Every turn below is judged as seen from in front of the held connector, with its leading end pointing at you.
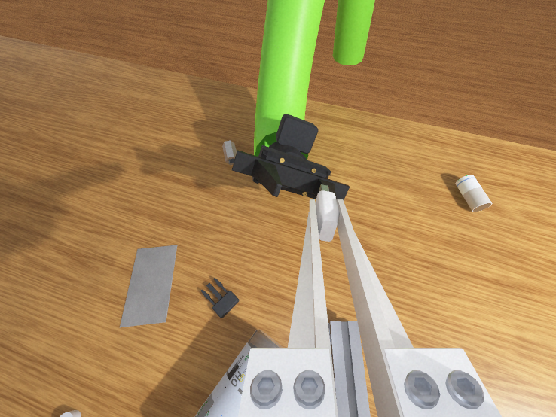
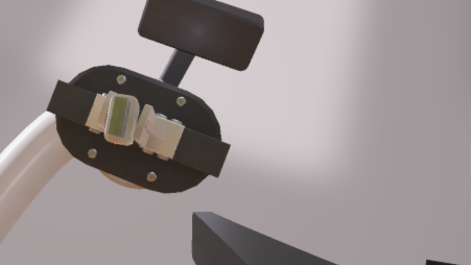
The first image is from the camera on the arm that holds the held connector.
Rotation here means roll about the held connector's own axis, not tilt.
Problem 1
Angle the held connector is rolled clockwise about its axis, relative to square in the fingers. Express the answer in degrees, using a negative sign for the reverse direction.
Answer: -11
